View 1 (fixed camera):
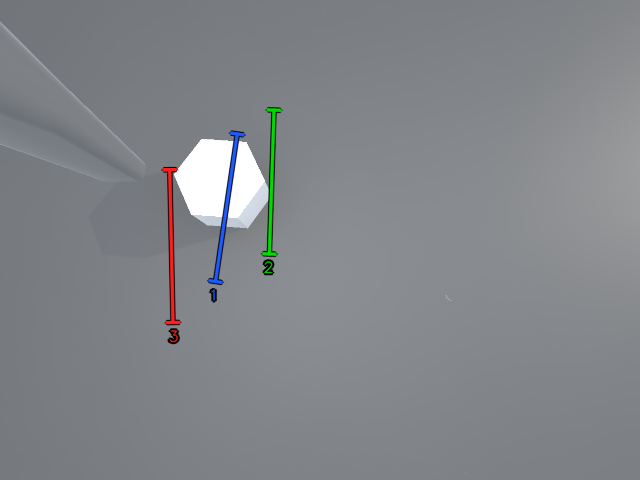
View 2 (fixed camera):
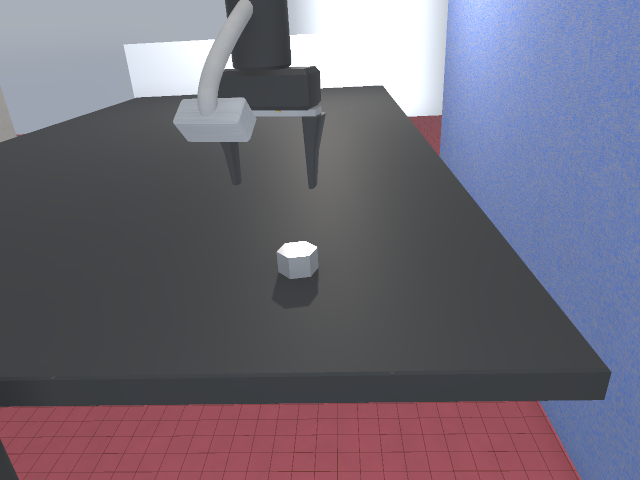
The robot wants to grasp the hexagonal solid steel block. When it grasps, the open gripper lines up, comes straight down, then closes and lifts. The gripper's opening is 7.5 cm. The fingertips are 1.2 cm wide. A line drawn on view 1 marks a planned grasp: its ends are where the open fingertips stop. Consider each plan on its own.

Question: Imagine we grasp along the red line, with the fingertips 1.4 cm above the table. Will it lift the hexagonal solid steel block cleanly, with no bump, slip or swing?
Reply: No

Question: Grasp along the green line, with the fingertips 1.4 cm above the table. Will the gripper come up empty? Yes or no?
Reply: Yes
